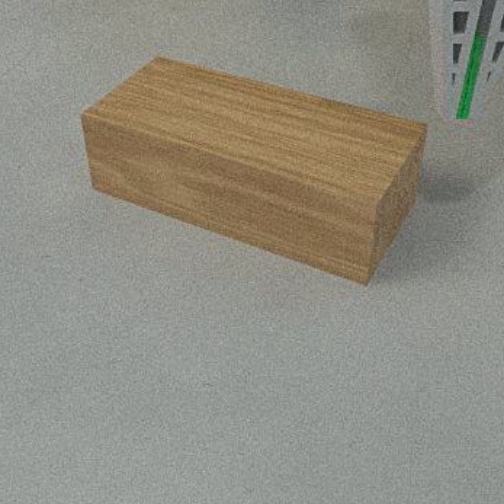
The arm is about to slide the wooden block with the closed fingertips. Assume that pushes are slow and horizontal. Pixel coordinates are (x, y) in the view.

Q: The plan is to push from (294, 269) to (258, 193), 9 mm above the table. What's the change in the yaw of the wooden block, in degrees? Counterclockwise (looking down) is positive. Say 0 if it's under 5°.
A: 23
